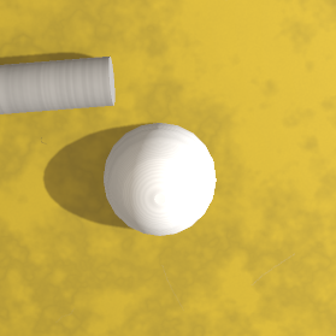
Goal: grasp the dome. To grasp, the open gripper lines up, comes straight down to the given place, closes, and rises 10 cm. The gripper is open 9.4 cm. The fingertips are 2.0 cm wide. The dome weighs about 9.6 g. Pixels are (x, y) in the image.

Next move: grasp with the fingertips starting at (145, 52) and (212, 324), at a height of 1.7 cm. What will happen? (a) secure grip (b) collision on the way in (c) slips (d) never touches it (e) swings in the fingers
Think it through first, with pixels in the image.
Way in: clear.
The fingers overlap it by 0.3 cm from their tips.
They meet a corner or a slope.
That's too steep for friction to hold.
Answer: c
